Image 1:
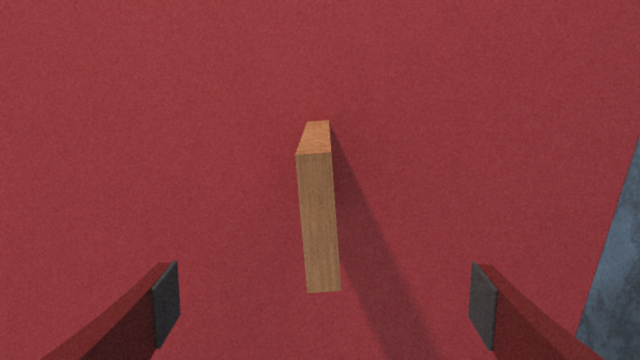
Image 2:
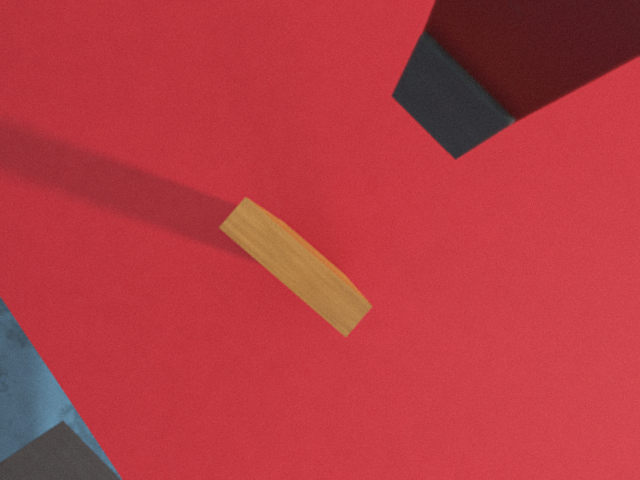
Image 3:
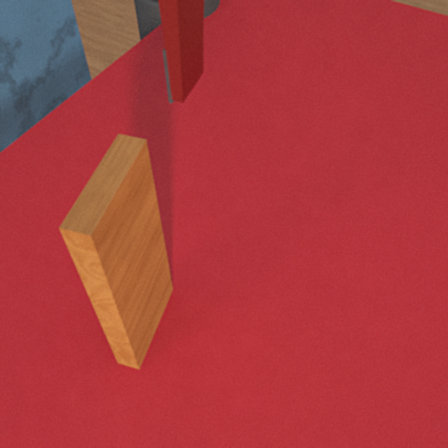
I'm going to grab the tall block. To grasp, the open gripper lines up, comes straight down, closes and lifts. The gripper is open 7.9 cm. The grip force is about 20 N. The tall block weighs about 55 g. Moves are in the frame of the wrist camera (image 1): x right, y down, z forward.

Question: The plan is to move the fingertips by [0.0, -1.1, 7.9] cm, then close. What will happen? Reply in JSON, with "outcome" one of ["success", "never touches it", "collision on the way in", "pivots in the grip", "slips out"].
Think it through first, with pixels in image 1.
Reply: Open fingertips: [231, 223] and [415, 224]
Their height above the table: 10.2 cm
Way in: clear.
The fingers overlap it by 2.5 cm from their tips.
Width at the pads: 1.4 cm
Once gripped, the pads press on it head-on.
Weight: about 55 g
Center of mass: [320, 187], 0.7 cm horizontally from the middle of where it's gripped
The pads can hold that.
Answer: {"outcome": "success"}

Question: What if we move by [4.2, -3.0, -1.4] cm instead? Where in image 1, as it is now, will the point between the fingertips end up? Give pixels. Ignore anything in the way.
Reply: [497, 176]

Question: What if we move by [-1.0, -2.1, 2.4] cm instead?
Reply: [293, 207]
